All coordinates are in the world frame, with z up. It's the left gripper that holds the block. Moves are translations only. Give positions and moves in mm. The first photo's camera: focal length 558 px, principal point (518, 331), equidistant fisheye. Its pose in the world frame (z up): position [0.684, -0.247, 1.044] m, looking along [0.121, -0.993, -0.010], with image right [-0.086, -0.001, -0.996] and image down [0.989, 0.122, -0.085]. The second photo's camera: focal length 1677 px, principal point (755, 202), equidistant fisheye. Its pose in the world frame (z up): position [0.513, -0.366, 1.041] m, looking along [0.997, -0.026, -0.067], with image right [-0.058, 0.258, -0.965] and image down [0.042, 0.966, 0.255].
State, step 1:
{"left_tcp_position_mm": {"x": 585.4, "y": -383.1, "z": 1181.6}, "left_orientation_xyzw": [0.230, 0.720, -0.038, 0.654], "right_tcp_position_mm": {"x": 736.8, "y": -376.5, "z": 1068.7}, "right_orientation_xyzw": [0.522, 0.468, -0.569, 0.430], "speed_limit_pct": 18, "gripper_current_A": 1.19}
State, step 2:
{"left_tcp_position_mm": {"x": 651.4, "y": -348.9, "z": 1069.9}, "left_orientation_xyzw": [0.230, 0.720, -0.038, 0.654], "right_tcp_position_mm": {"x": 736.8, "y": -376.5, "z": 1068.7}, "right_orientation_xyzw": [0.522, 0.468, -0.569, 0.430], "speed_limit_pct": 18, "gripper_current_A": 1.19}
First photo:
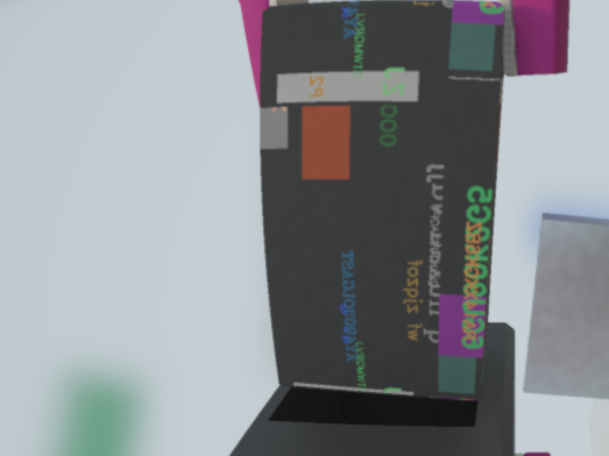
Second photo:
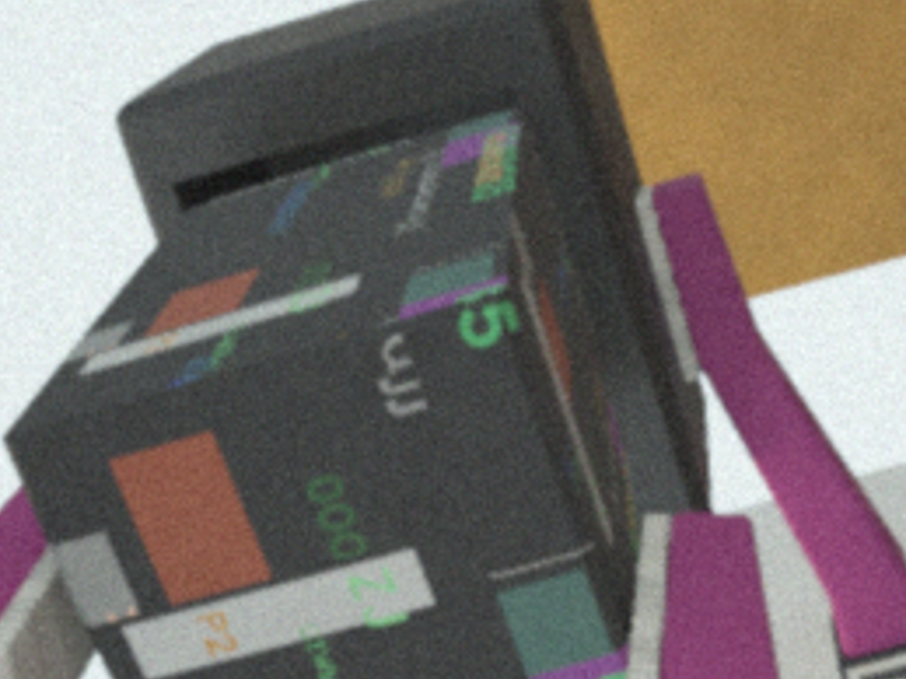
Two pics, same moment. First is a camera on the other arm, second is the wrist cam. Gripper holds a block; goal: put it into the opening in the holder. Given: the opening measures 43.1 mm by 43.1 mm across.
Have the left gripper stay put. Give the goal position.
{"x": 651.4, "y": -348.9, "z": 1069.9}

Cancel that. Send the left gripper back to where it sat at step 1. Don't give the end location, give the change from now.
{"x": -66.0, "y": -34.2, "z": 111.7}

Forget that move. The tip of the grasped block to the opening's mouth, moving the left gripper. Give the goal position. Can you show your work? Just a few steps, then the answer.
Now at {"x": 651.4, "y": -348.9, "z": 1069.9}
Move by {"x": 5.8, "y": -2.0, "z": 1.9}
x: 651.4 + 5.8 = 657.2
y: -348.9 - 2.0 = -350.9
z: 1069.9 + 1.9 = 1071.8
Final answer: {"x": 657.2, "y": -350.9, "z": 1071.8}
